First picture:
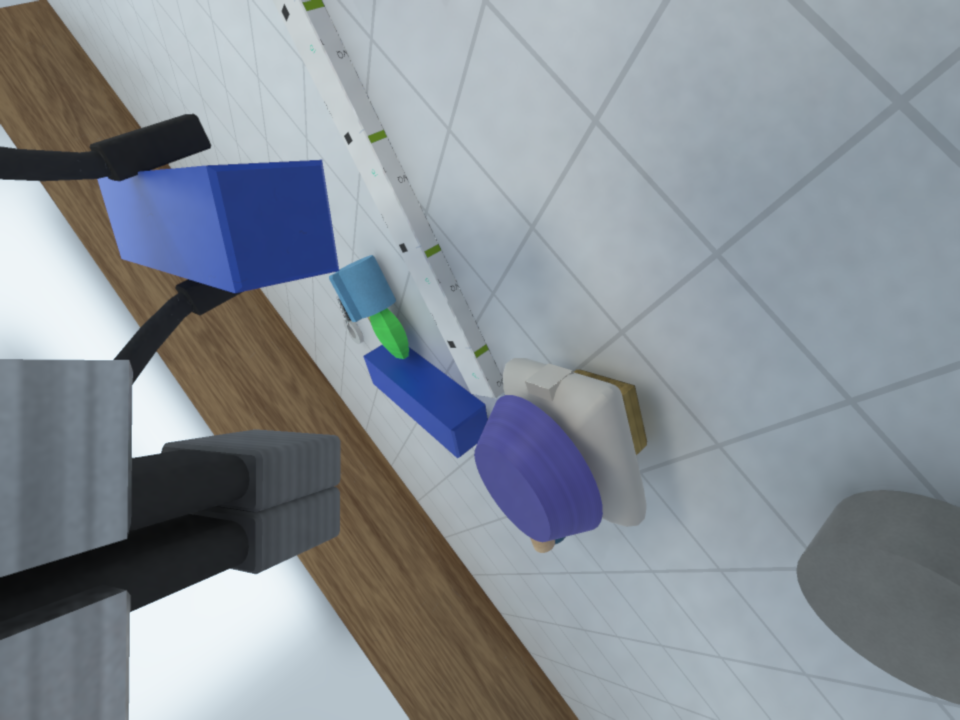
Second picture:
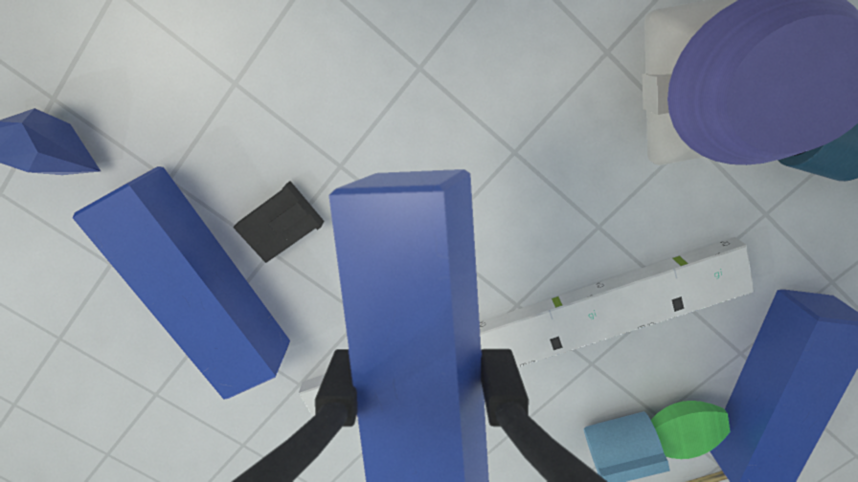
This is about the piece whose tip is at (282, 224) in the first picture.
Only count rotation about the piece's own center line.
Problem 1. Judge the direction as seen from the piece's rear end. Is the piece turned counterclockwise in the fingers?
Yes
